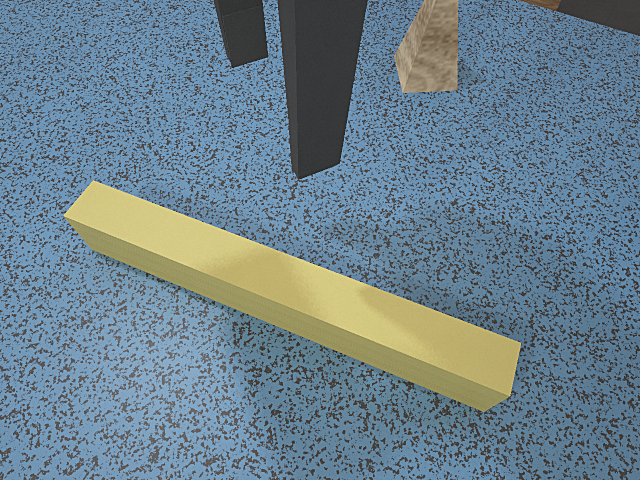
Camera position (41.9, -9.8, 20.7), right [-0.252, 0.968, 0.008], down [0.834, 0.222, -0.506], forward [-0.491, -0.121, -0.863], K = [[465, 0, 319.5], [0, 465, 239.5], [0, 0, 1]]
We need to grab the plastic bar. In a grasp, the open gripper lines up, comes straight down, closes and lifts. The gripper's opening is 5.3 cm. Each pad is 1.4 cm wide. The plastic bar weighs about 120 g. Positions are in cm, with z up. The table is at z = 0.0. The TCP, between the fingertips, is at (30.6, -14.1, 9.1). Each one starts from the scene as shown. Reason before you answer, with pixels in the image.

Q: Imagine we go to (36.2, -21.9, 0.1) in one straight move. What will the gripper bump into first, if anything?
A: Path of the gripper's tip: (279, 109) to (101, 302)
Height above the table: 9.1 cm to 0.1 cm
After 8.8 cm, a finger hits the plastic bar at (116, 209).
Answer: The plastic bar

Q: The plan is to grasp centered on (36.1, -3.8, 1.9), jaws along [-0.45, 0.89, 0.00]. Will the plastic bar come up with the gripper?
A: Open fingertips: (436, 404) and (561, 376)
Their height above the table: 1.9 cm
Way in: clear.
The fingers overlap it by 1.2 cm from their tips.
They meet a corner or a slope.
That's too steep for friction to hold.
Answer: No

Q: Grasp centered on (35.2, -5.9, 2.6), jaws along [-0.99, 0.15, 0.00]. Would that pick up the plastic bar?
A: Open fingertips: (437, 414) and (471, 293)
Their height above the table: 2.6 cm
Way in: clear.
The fingers overlap it by 0.5 cm from their tips.
Width at the pads: 2.1 cm
Once gripped, the pads press on it head-on.
Weight: about 120 g
Center of mass: (278, 290), 7.9 cm horizontally from the middle of where it's gripped
The pads can hold that.
Answer: Yes

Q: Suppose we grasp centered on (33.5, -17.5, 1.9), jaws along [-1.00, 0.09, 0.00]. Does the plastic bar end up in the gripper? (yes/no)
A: Open fingertips: (172, 306) and (225, 210)
Their height above the table: 1.9 cm
Way in: clear.
The fingers overlap it by 1.2 cm from their tips.
Width at the pads: 2.2 cm
Once gripped, the pads press on it head-on.
Weight: about 120 g
Center of mass: (278, 290), 3.9 cm horizontally from the middle of where it's gripped
The pads can hold that.
Answer: yes

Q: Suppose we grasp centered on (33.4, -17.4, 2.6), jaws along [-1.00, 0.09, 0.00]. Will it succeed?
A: Open fingertips: (171, 300) and (226, 202)
Their height above the table: 2.6 cm
Way in: clear.
The fingers overlap it by 0.5 cm from their tips.
Width at the pads: 2.2 cm
Once gripped, the pads press on it head-on.
Weight: about 120 g
Center of mass: (278, 290), 3.8 cm horizontally from the middle of where it's gripped
The pads can hold that.
Answer: Yes

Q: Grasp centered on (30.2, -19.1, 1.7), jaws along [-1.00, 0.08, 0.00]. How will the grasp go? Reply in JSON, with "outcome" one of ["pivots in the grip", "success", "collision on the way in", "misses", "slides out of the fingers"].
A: Open fingertips: (170, 237) and (219, 156)
Their height above the table: 1.7 cm
Way in: a finger hits the plastic bar at (175, 228).
Answer: {"outcome": "collision on the way in"}

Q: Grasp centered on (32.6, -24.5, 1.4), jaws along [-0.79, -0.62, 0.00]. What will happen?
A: Open fingertips: (70, 176) and (87, 259)
Their height above the table: 1.4 cm
Way in: clear.
The fingers overlap it by 1.7 cm from their tips.
They only catch its edge, so the first finger pushes it aside.
Answer: A finger catches its edge, and pushes it aside.
